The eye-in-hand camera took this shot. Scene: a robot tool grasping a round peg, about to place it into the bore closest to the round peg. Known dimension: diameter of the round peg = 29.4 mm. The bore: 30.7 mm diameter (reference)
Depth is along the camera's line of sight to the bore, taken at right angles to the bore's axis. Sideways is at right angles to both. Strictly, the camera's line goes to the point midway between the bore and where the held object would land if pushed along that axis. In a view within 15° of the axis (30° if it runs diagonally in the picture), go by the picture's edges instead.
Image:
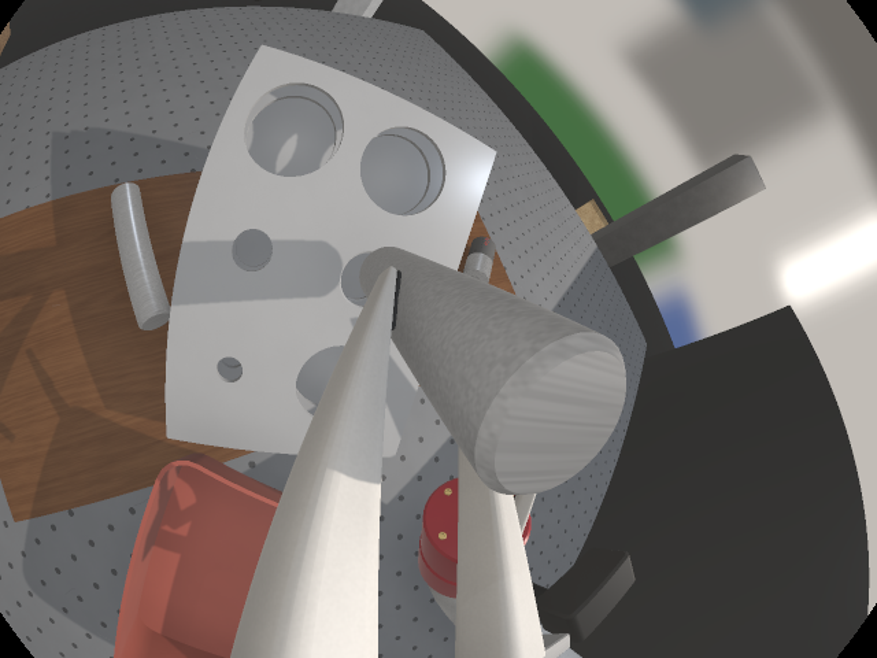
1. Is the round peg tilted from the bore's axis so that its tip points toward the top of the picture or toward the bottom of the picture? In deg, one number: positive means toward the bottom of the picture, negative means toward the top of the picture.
-4.6
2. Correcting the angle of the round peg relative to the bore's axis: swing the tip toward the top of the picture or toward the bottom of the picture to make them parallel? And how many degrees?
4.6° down
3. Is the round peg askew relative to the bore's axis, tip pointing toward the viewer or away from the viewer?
Away
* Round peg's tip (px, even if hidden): [388, 275]
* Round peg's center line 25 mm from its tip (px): [399, 285]
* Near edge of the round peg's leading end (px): [366, 263]
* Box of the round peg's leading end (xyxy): [363, 250, 412, 300]
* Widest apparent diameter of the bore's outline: 55 px
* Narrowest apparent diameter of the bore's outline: 51 px
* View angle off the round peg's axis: 15.0°
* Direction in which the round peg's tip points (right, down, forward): [-0.33, -0.30, 0.89]
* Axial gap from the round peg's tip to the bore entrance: 0.0204 m
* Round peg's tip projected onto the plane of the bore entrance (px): [375, 269]
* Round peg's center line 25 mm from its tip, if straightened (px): [408, 284]
